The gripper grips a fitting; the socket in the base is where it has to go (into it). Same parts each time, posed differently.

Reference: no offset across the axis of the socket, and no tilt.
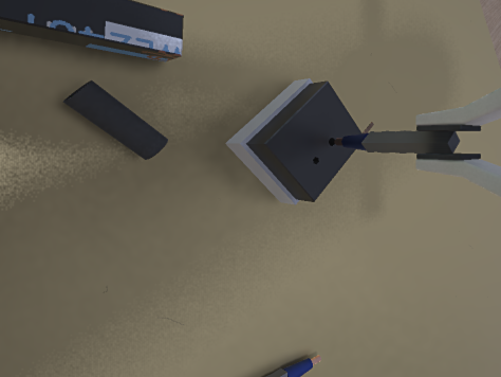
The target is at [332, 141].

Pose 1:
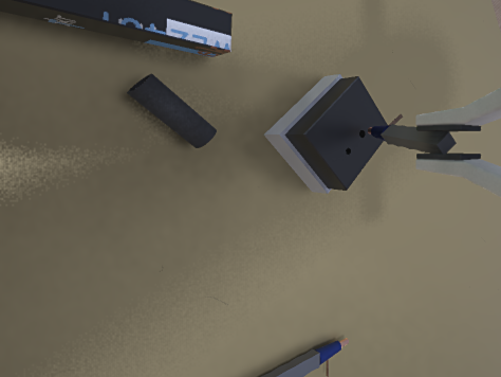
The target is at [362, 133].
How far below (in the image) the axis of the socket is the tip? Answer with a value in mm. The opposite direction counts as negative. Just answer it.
-1.6
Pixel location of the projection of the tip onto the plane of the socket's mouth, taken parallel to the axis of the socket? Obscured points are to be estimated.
[366, 130]

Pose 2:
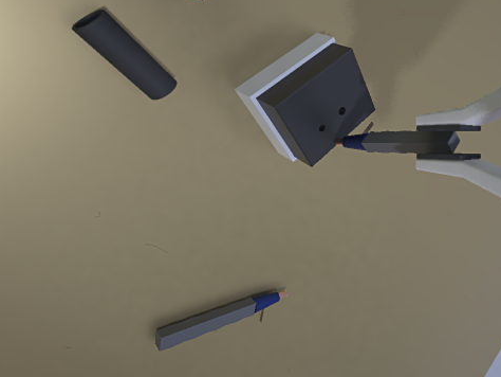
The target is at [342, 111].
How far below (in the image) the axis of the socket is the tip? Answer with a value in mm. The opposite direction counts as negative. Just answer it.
14.5
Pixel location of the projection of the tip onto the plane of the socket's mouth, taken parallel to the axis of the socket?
[335, 141]

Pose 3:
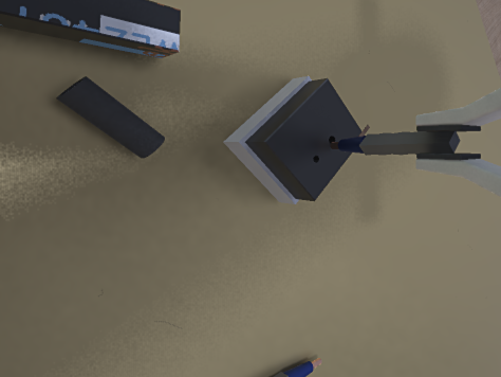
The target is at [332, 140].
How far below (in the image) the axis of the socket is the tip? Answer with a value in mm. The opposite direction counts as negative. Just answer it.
2.8
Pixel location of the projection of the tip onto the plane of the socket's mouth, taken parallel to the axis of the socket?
[330, 145]

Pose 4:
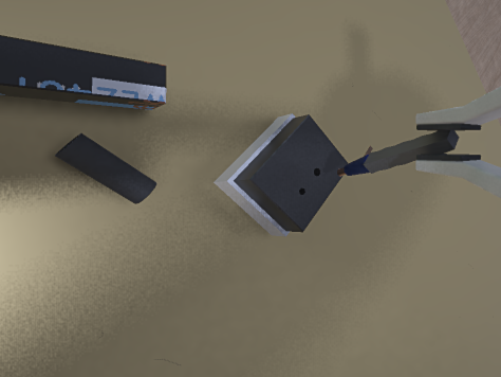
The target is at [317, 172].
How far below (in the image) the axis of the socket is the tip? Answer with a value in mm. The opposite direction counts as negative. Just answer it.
1.3
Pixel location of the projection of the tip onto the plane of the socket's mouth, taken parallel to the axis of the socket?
[317, 174]

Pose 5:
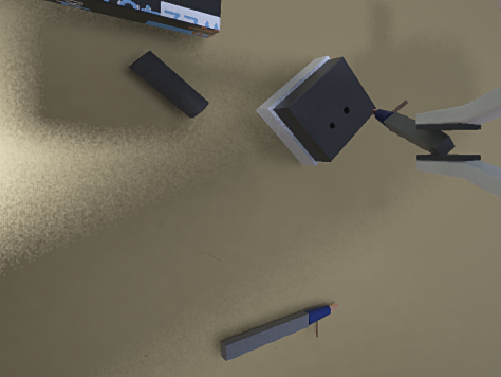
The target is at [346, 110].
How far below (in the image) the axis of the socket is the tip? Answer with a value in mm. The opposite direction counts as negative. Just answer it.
2.1
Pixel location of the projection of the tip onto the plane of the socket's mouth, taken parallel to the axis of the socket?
[347, 114]

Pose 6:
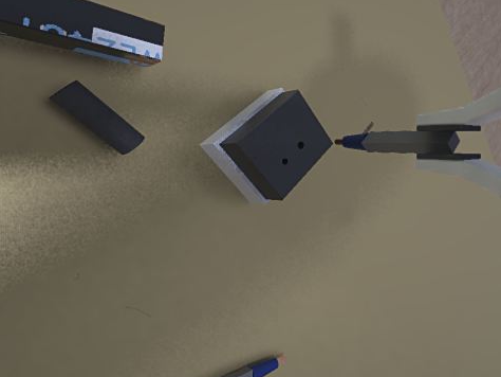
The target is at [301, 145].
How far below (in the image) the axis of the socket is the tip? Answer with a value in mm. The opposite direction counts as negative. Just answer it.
-0.6
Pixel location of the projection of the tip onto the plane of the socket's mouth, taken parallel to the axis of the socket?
[299, 144]

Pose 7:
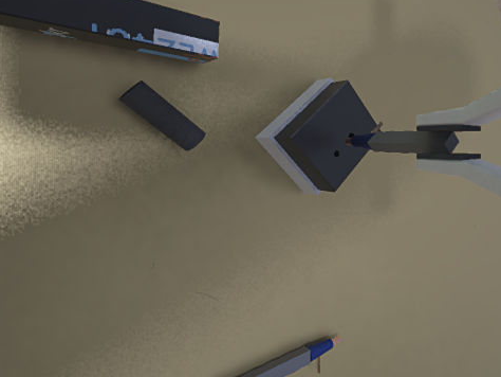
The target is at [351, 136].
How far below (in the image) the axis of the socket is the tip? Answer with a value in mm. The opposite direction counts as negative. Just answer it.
2.3
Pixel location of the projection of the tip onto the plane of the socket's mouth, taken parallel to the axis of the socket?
[338, 141]
